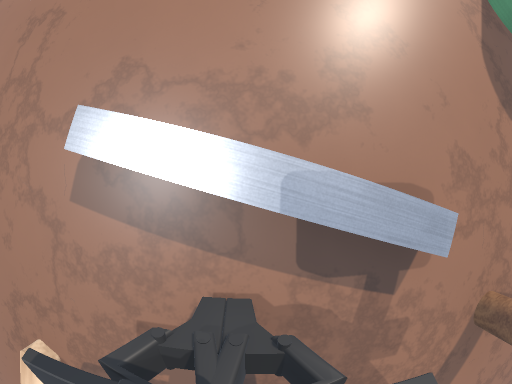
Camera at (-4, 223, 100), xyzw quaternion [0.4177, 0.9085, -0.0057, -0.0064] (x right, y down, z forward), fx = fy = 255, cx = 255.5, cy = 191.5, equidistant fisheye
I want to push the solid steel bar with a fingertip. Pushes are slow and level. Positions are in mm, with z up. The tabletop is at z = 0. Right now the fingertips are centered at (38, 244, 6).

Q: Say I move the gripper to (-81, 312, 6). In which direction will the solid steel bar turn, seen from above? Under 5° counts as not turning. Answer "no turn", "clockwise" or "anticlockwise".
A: anticlockwise
